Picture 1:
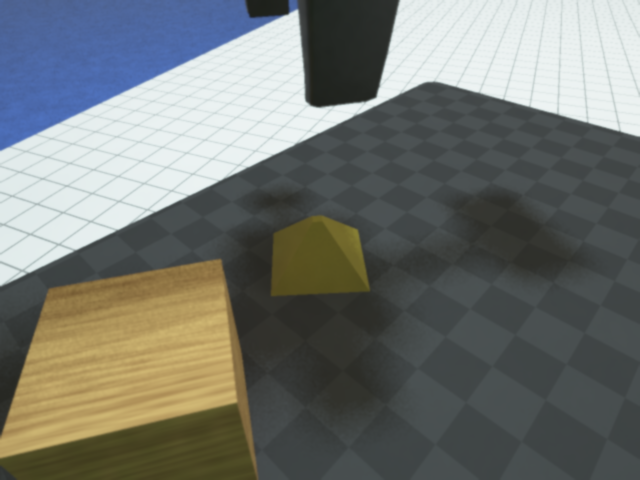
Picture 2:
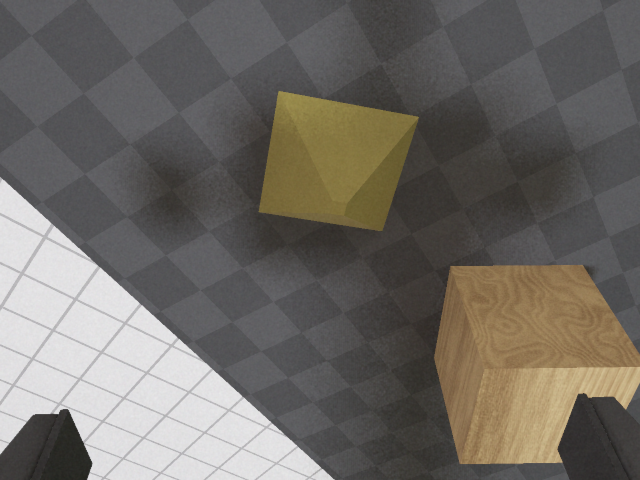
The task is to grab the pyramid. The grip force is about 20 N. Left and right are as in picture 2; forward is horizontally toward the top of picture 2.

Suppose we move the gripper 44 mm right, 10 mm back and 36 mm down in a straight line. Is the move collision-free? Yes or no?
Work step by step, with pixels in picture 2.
Path of the gripper's tip: (324, 428) to (499, 323)
Height above the table: 90 mm to 53 mm
Nothing is in the way.
Answer: Yes
